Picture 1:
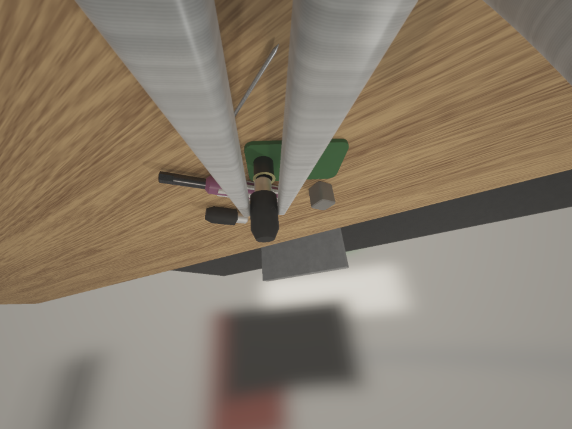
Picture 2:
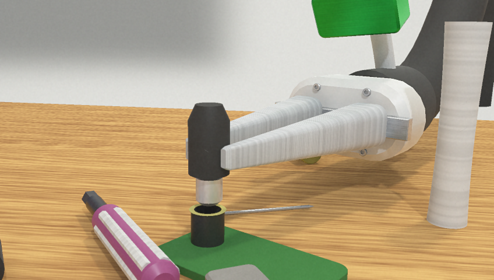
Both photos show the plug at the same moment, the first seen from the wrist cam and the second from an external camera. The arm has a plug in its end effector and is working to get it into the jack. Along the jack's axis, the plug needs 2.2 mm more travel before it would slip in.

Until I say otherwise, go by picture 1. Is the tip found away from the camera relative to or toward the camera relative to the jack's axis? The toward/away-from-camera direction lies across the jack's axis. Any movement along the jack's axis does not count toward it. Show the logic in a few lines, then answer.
Picture 1: tip at x=262, y=179, jack at x=264, y=179
Picture 2: tip at x=209, y=202, jack at x=207, y=209
Let g be the gap along the axis, d the offset away from picture 1's camera, and s the offset to the right in picture 1
s ≈ -1.2 mm
In picture 1 it looks 0.6 mm out along the axis: 0.82 g + 0.57 d = 0.6
In picture 2 it looks 2.8 mm out along the axis: 0.94 g - 0.25 d - 0.23 s = 2.8
Solving: g = 2.1 mm, d = -2.0 mm
=> Toward
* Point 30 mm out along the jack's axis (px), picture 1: x=266, y=216
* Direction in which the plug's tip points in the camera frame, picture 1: [-0.09, -0.91, 0.40]
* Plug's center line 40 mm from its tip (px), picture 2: x=208, y=115
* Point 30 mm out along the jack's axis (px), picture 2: x=208, y=143
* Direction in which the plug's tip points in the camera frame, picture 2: [-0.01, 0.98, 0.22]
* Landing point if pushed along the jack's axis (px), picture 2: x=209, y=207
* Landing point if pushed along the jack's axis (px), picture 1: x=262, y=177
